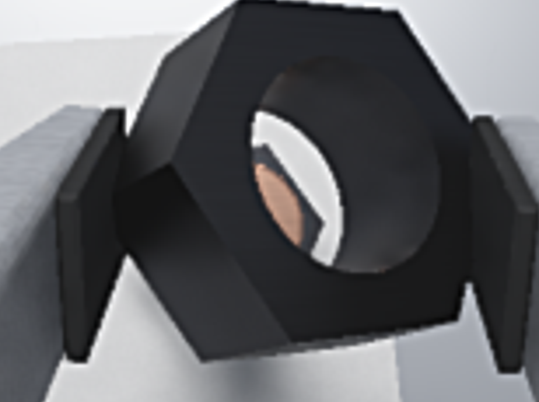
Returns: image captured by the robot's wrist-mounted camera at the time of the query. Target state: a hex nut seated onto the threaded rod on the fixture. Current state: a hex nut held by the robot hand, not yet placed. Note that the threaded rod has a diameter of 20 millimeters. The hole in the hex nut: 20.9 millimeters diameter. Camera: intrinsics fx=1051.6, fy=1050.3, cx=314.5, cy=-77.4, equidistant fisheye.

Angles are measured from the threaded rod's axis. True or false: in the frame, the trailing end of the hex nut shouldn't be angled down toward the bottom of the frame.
False
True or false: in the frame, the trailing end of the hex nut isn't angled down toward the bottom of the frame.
True
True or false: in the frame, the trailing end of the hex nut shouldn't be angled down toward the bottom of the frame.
False
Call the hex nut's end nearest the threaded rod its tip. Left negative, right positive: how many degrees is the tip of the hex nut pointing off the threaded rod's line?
-26°
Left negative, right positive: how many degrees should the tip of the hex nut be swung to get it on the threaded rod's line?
26°
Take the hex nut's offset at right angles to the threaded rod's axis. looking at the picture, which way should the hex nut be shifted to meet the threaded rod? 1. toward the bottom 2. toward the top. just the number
1
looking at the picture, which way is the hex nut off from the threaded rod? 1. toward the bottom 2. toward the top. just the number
2
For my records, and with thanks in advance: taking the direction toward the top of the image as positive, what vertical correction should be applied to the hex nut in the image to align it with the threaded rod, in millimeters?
-0.8 mm
